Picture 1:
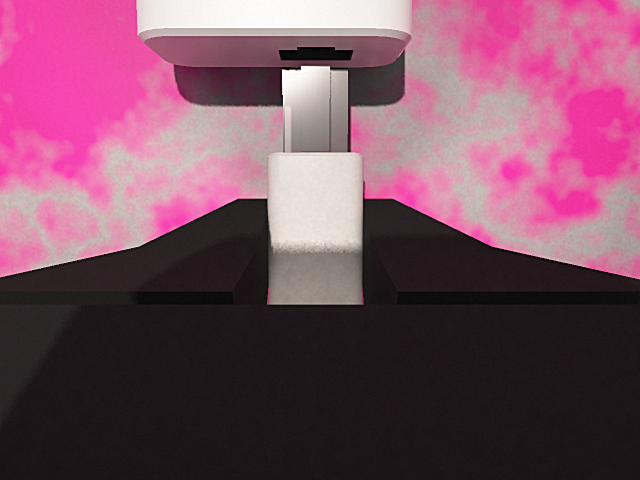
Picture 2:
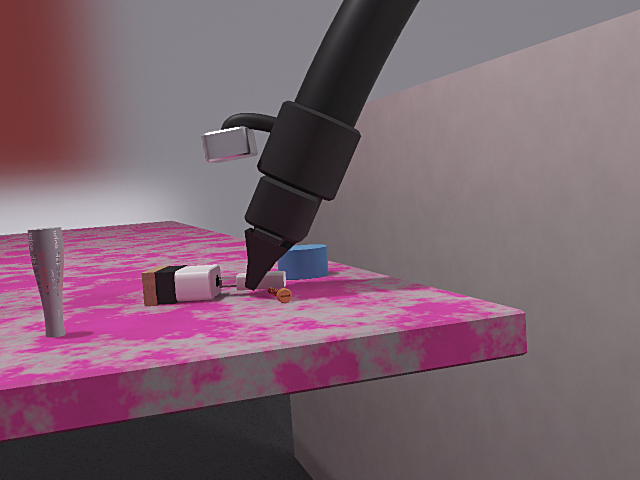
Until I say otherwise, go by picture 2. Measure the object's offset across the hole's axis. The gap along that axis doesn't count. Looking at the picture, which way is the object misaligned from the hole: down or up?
Down
